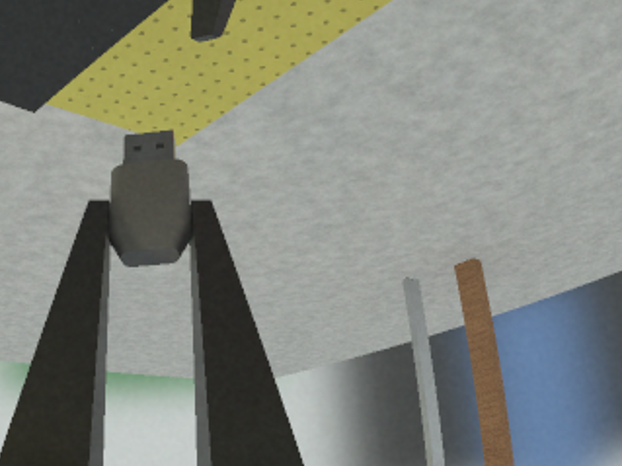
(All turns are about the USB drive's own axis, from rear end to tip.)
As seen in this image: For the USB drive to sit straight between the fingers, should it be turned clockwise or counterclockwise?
Clockwise
